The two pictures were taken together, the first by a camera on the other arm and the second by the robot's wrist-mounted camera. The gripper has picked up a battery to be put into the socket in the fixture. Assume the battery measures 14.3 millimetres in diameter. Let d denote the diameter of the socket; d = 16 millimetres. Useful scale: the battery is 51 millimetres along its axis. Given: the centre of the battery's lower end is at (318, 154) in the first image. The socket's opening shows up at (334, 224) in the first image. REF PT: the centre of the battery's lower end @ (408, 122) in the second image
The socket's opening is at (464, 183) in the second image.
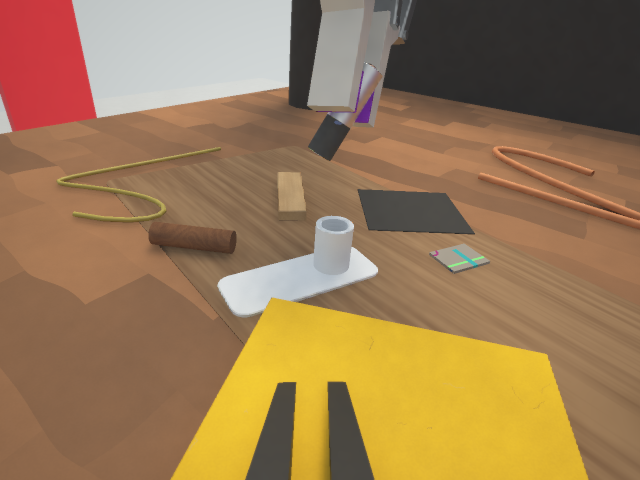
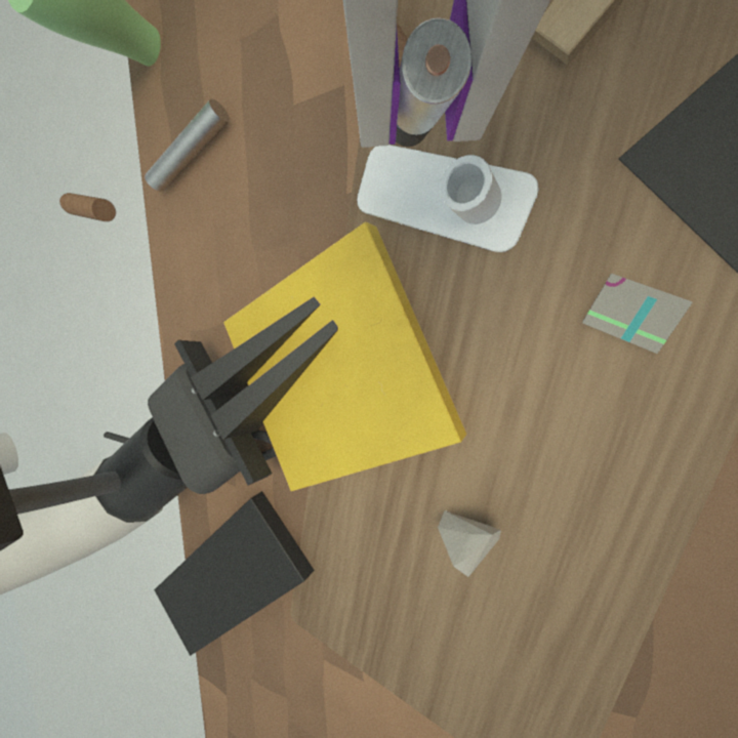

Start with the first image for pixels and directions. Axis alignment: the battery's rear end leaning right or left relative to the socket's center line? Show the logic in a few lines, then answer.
Leading end at (318, 154)
50 mm back along its center line: (371, 68)
If it were straight, that would be at (325, 51)
The difference has a component of 47.7 px right
At about 2.06 px/mm, that's 47.7 / 2.06 = 23.2 mm
Its rear end leans asin(23.2 / 50) = 28° that way, so its leading end points left
=> right
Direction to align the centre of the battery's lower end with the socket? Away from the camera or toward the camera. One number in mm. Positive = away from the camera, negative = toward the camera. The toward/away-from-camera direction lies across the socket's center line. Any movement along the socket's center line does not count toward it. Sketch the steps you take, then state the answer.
The first image: leading end at (318, 154), socket at (334, 224)
The second image: leading end at (408, 122), socket at (464, 183)
Let g be the gap along the axis, d the offset away from the first image's camera, and s the offset to the right in the first image
s ≈ -12.0 mm
In the first image it looks 36.3 mm out along the axis: 0.88 g + 0.47 d + 0.01 s = 36.3
In the second image it looks -2.2 mm across the axis (right is positive): 1.0 d - 0.01 s = -2.2
Solving: g = 42.6 mm, d = -2.3 mm
=> 2.3
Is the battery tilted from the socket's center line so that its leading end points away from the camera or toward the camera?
toward
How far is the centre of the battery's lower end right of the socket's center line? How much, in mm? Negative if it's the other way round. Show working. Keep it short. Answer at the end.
Leading end at (318, 154), socket at (334, 224)
Gap along the axis ≈ 42.6 mm
Pushed straight in, it lands at (314, 224)
Its miss has a component of 20.4 px left
Scale that way ≈ 1.7 px/mm
Offset = 20.4 / 1.7 = 12.0 mm
=> -12.0
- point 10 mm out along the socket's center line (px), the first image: (336, 209)
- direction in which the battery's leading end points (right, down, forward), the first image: [-0.53, 0.82, 0.23]
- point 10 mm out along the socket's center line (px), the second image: (459, 175)
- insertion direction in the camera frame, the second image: [0.46, -0.13, 0.88]
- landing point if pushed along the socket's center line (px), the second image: (444, 166)
